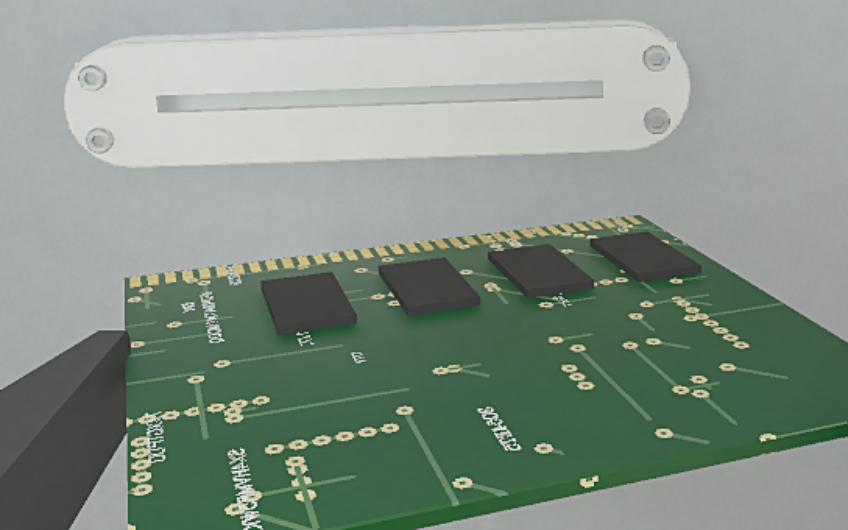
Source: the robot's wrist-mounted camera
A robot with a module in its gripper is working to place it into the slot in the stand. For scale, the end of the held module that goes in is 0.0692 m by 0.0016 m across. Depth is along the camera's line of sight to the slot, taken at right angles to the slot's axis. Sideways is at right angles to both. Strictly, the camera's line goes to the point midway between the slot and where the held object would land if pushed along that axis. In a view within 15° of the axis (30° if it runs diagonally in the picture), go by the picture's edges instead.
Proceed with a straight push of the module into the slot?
No. Swing the module's tail end 18 degrees to the left and 10 degrees away from the viewer, pivoting on its leading end. Turn it 2 degrees anticlockwise, as seen from its tail end. Shift the module 11 mm to the left and 10 mm toward the viewer. Then guide it straight in.
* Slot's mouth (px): (379, 96)
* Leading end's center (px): (403, 249)
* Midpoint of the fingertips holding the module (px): (509, 372)
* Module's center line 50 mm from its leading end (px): (543, 423)
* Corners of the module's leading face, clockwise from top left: (136, 275), (630, 215), (630, 226), (136, 288)
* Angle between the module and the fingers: 20 degrees
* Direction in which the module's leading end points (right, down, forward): [-0.34, -0.15, 0.93]
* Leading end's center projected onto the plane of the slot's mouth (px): (421, 176)
